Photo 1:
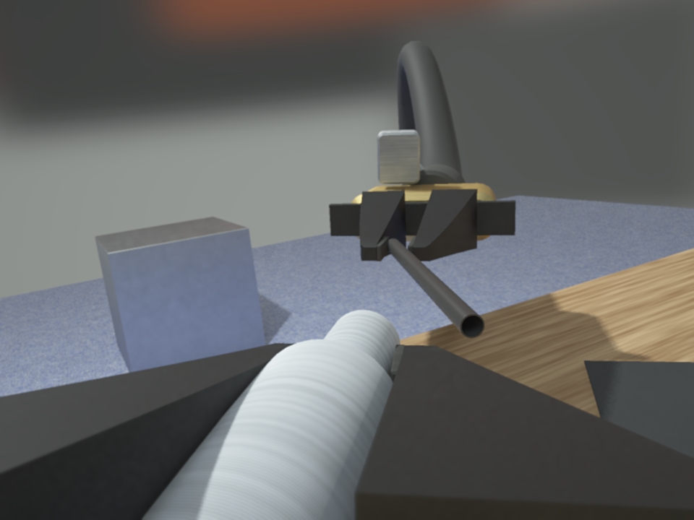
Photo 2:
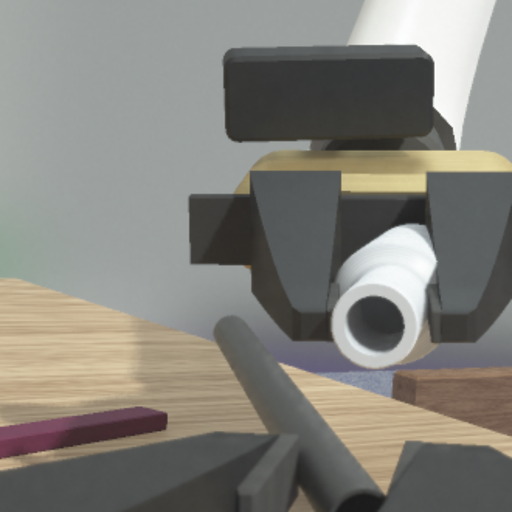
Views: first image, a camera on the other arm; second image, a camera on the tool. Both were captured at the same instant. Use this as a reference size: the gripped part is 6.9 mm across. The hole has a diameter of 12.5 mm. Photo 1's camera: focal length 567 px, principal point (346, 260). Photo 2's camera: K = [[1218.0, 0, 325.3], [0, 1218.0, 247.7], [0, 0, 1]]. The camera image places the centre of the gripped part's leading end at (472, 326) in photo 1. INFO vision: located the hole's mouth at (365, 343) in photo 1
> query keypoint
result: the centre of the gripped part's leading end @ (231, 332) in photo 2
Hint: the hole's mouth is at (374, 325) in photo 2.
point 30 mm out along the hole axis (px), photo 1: (384, 309)
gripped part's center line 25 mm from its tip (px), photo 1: (447, 300)
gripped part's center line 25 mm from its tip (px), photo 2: (245, 354)
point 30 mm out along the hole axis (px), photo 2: (356, 349)
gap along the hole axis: 0.0166 m
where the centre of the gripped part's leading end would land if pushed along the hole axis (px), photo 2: (248, 321)
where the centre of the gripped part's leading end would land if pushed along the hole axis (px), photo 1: (471, 348)

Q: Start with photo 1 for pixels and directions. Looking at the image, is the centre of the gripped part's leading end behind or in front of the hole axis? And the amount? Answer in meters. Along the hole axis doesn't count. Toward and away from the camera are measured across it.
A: in front, 0.0079 m

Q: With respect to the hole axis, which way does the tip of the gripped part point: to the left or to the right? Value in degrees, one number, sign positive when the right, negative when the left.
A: 18

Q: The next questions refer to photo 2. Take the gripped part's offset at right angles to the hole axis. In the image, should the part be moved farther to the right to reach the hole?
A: Yes

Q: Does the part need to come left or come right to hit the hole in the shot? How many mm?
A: Right, 26.4 mm
